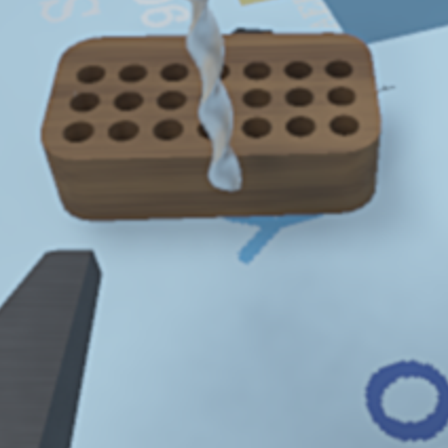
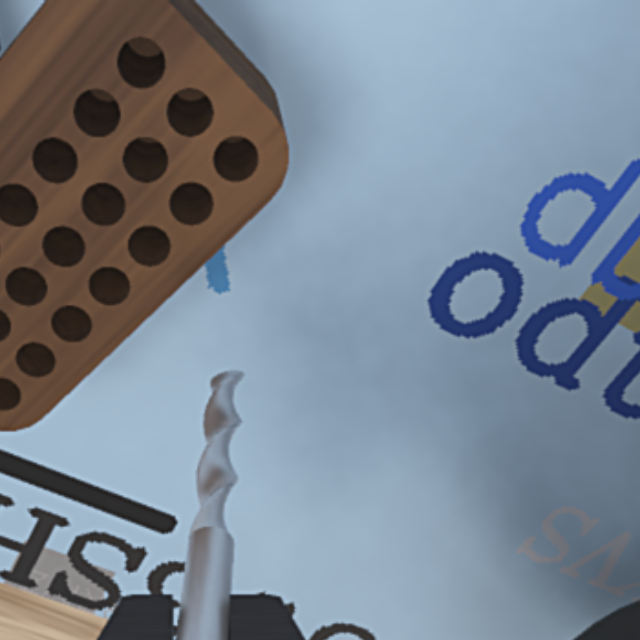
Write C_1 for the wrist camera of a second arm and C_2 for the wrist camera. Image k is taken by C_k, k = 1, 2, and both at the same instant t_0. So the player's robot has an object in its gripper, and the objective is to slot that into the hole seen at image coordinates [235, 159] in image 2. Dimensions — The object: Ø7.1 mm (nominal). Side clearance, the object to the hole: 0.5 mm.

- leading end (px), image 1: (225, 184)
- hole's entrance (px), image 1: (344, 125)
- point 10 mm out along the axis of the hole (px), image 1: (345, 96)
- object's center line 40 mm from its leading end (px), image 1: (204, 39)
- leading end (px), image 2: (226, 378)
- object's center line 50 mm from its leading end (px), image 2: (211, 540)
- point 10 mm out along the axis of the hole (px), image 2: (237, 178)
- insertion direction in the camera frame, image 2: [0.00, -0.61, 0.80]
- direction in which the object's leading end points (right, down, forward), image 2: [0.07, -0.59, 0.80]
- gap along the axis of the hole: 0.0083 m
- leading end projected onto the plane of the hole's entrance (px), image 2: (225, 357)
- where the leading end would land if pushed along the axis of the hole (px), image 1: (228, 207)
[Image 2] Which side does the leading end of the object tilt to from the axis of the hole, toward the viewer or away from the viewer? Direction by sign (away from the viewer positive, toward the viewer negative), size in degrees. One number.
1
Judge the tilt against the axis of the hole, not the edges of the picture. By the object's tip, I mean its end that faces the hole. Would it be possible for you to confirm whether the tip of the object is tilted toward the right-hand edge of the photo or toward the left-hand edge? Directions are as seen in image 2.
It is tilted toward the right-hand edge.
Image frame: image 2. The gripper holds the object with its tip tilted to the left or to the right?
The tip is tilted to the right.
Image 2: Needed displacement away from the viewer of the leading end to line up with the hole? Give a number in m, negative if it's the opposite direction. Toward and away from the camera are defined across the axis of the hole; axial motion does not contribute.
-0.0395
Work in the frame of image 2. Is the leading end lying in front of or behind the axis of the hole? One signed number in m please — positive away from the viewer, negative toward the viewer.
0.0395
